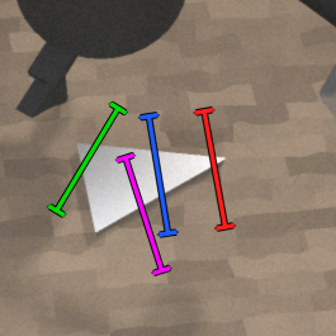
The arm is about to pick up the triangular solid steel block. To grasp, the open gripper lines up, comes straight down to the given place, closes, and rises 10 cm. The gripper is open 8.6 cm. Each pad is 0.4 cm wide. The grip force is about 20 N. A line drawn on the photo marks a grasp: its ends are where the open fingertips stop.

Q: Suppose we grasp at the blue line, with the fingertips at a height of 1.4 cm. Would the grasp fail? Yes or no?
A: No
